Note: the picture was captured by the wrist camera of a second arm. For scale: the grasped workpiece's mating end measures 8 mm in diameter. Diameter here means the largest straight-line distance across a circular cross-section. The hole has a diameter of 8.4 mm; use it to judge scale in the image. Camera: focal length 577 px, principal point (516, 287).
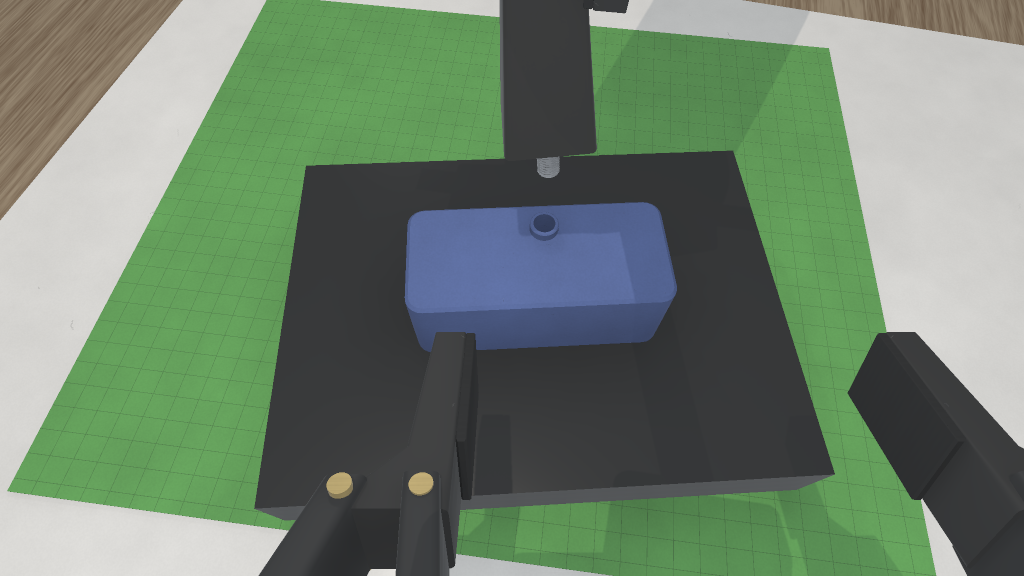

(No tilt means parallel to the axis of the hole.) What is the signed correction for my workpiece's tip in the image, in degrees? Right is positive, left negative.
-5°

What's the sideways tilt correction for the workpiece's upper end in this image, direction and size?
Right, 5°

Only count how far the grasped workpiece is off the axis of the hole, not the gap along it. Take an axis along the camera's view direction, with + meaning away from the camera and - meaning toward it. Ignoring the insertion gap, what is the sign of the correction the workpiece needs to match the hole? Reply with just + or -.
-
